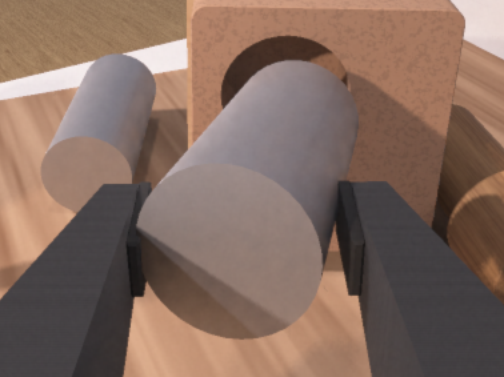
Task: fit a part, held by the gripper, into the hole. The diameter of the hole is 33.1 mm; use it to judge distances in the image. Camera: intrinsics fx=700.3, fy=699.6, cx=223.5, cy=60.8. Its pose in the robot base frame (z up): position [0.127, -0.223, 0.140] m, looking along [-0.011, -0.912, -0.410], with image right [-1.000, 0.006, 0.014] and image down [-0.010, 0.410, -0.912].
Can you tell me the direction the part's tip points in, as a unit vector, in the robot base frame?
[-0.27, -0.95, -0.16]

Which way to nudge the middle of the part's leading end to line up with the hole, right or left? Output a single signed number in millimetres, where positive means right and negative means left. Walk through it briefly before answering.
Tip at x=296, y=120, hole at x=285, y=95
Gap along the axis ≈ 14.6 mm
Pushed straight in, it lands at x=291, y=92
Its miss has a component of 6.9 px right
Scale that way ≈ 3.93 px/mm
Offset = 6.9 / 3.93 = 1.8 mm
Answer: -1.8

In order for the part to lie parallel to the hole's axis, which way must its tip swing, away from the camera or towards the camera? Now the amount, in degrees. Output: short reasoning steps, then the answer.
Tip at x=296, y=120
50 mm back along its center line: x=246, y=213
If it were straight, that would be at x=318, y=262
The difference has a component of 48.8 px towards the camera
At about 4.76 px/mm, that's 48.8 / 4.76 = 10.3 mm
Its rear end leans asin(10.3 / 50) = 12° that way, so its tip points away from the camera
Answer: towards, 12°

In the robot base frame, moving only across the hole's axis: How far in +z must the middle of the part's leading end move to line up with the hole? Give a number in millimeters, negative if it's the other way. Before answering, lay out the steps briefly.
Move right ≈ -1.7 mm, along [-0.98, 0.02, 0.18]
Move away from the camera ≈ 0.6 mm, along [-0.18, 0.00, -0.98]
z: -1.7 × 0.18 + 0.6 × -0.98 = -0.9 mm
Answer: -0.9

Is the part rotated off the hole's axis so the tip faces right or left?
right

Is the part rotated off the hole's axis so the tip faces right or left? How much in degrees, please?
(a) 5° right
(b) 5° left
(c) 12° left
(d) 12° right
d

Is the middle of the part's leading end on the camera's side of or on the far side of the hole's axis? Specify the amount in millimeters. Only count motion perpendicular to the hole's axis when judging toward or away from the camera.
camera's side, 0.6 mm

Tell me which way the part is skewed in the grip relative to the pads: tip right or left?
right

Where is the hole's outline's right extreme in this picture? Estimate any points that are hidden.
x=350, y=86

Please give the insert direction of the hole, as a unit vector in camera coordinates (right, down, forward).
[0.02, -0.41, 0.91]

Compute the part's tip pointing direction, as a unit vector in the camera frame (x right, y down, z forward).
[0.26, -0.24, 0.94]
